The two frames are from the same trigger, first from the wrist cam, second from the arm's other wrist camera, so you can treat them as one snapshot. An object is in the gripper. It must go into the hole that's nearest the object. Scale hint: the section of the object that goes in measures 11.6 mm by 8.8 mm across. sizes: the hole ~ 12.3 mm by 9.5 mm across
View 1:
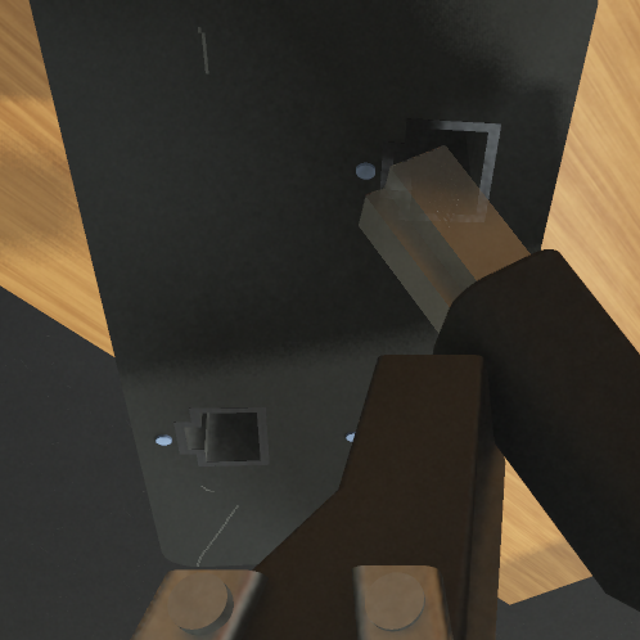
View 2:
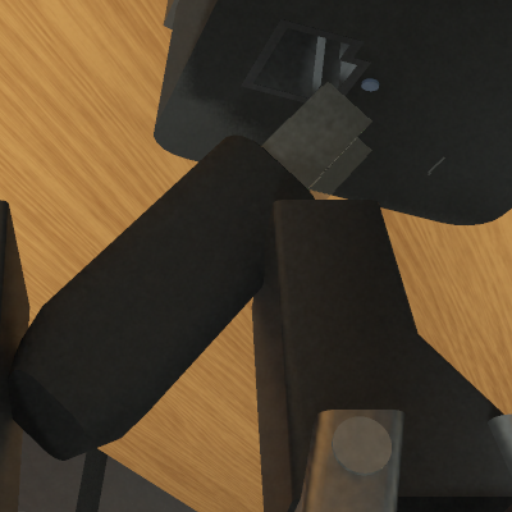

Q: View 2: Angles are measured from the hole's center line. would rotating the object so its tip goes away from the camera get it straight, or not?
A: no
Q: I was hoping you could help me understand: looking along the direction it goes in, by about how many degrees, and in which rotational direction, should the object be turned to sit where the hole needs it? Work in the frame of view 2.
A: 3.7° counterclockwise
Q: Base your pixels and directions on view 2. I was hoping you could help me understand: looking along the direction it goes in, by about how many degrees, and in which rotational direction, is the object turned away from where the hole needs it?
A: 3.7° clockwise
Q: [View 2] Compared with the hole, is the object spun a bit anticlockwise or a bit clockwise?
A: clockwise
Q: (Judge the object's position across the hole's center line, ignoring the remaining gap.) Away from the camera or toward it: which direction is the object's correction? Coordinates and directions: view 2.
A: Toward the camera.
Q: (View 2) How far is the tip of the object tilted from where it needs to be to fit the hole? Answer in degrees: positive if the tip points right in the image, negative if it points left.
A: +26.8°
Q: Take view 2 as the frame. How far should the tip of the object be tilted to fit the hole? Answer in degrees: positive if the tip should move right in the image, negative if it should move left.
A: -26.8°
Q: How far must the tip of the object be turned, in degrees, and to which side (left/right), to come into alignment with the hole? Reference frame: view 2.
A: 26.8 degrees, left
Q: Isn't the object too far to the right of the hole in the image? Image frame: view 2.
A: Yes
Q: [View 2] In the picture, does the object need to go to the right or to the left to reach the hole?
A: It needs to go to the left.
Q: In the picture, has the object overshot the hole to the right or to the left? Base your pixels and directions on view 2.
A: It has overshot to the right.
